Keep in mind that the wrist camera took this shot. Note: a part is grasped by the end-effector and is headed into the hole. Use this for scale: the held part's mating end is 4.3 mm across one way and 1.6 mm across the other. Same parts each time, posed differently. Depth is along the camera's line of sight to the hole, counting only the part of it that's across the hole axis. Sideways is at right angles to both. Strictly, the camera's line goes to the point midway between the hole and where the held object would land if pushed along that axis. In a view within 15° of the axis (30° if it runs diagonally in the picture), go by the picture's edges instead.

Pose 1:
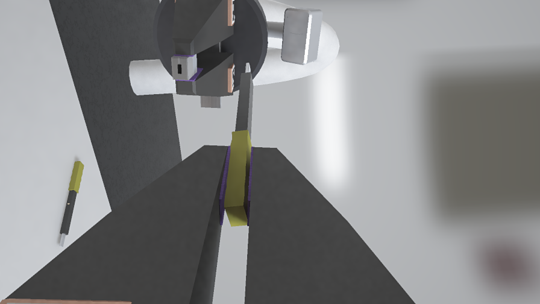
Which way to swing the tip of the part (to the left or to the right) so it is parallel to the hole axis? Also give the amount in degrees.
0°
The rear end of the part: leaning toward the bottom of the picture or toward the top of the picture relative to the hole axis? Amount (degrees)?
18° down
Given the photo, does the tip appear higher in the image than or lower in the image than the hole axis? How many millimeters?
1.1 mm higher
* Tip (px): (248, 66)
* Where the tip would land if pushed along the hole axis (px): (248, 66)
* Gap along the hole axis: 0.8 mm

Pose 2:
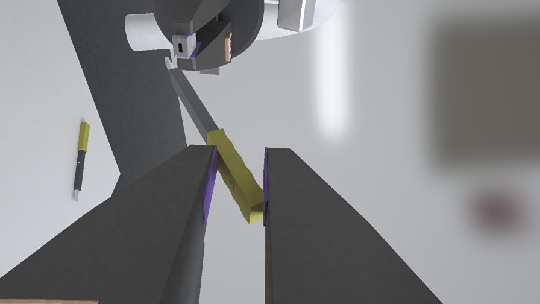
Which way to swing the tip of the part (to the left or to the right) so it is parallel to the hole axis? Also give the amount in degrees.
28° right
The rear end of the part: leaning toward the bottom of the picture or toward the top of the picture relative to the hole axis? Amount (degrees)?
14° down
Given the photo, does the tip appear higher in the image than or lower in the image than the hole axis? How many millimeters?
1.5 mm higher
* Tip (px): (166, 61)
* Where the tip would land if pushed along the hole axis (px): (179, 45)
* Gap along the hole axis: 26.8 mm

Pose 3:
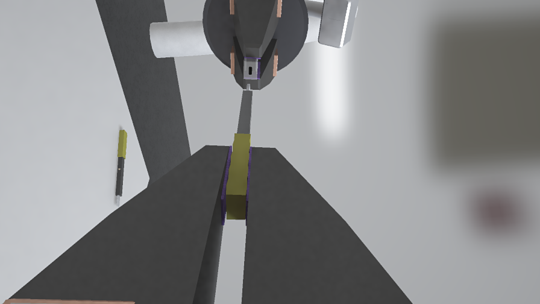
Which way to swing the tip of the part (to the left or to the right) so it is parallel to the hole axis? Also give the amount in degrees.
0°
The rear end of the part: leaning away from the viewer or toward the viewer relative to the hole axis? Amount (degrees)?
0°
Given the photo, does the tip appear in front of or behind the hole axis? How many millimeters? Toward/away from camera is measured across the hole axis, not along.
0.0 mm
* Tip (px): (248, 87)
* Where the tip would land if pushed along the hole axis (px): (250, 70)
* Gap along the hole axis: 25.8 mm

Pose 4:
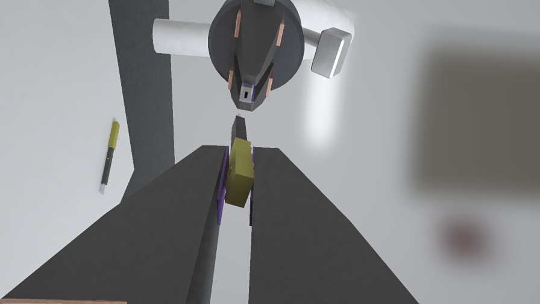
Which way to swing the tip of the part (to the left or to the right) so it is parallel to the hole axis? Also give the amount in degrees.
3° right
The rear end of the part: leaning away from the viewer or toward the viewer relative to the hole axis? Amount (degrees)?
14° toward
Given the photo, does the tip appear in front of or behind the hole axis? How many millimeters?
4.8 mm in front
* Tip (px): (238, 117)
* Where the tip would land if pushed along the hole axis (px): (244, 87)
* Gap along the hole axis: 42.9 mm

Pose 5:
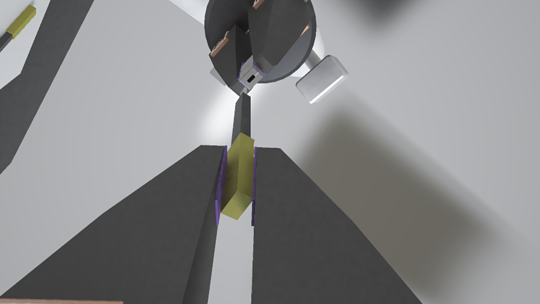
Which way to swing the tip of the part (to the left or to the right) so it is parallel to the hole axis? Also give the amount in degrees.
2° right
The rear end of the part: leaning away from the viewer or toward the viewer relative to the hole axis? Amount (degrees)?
2° toward
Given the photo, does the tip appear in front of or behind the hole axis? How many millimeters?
3.9 mm behind
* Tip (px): (243, 91)
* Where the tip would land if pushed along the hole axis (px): (244, 85)
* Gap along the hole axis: 7.9 mm

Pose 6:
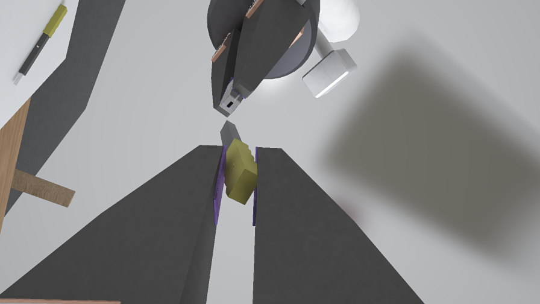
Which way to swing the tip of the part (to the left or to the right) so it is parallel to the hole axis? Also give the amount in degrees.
7° right
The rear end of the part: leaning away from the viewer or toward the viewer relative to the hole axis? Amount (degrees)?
31° toward
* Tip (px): (226, 123)
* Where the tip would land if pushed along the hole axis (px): (232, 105)
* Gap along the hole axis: 17.0 mm

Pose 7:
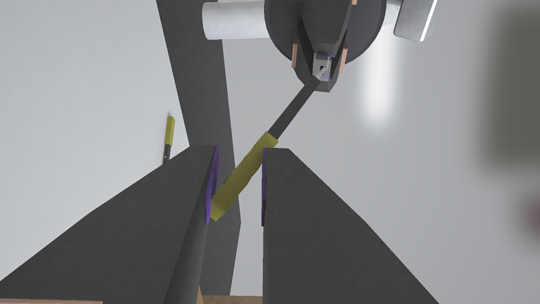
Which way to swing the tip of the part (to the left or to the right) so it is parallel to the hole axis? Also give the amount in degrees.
21° left
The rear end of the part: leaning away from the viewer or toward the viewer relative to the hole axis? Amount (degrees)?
6° away
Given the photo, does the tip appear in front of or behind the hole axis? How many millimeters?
2.2 mm in front
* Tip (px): (322, 70)
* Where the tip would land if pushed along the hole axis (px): (322, 66)
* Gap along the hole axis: 5.7 mm

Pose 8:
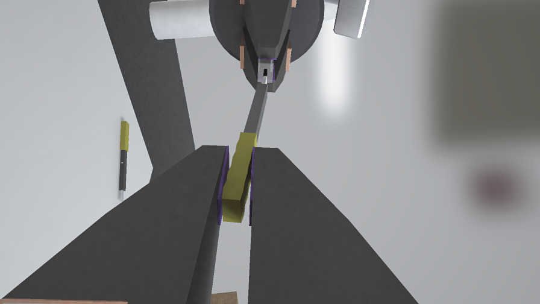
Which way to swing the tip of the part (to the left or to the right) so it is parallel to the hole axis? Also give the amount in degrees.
6° left
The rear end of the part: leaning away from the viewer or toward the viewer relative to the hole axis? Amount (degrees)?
0°
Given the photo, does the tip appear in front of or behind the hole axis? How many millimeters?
0.0 mm
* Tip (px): (265, 80)
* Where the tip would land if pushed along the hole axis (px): (265, 73)
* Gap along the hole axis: 8.2 mm
